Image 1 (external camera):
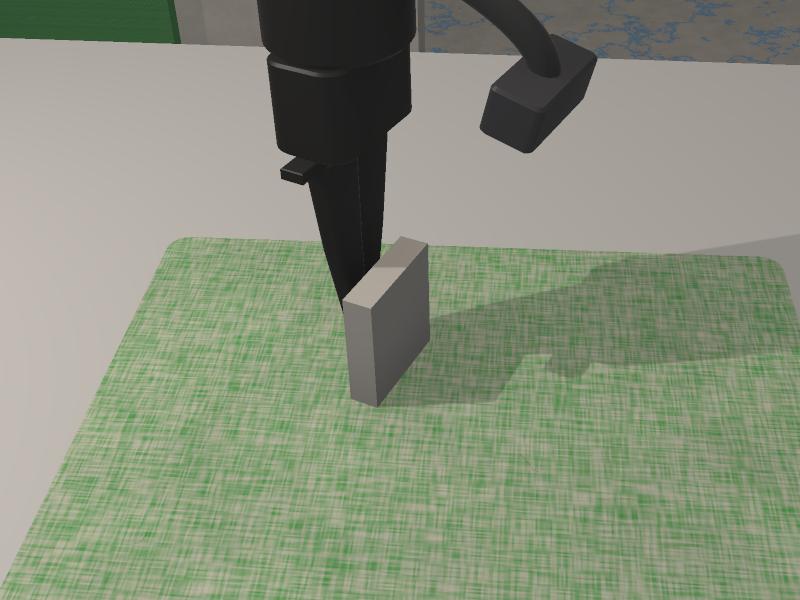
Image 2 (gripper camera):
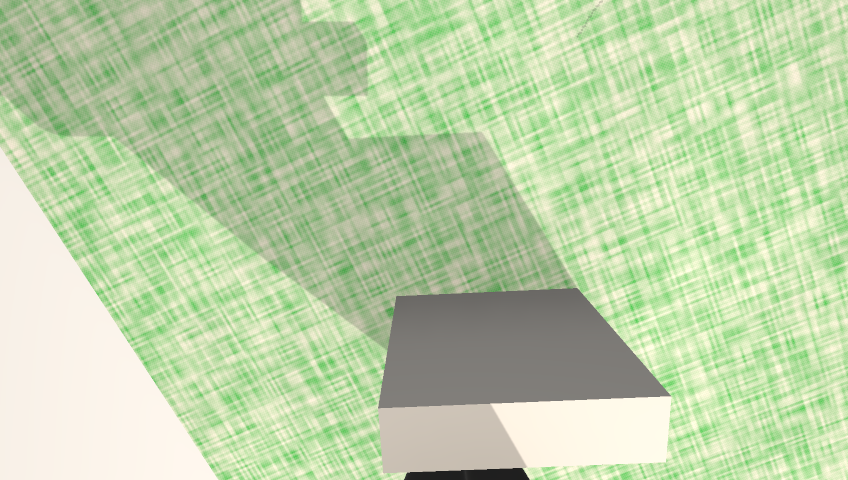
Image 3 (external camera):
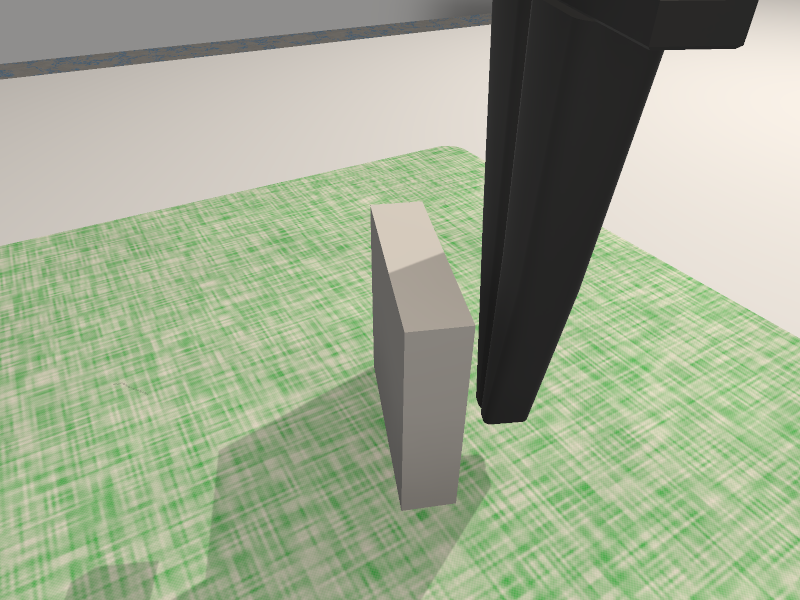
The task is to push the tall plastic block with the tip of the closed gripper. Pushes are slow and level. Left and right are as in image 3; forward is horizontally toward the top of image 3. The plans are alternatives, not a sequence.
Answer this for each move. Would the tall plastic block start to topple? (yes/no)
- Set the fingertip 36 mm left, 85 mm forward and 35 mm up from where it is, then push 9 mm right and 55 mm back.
no
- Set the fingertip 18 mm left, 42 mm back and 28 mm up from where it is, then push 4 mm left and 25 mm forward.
no
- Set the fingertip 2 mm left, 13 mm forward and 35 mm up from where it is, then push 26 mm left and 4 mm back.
yes
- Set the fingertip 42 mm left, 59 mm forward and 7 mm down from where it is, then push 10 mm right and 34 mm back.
no
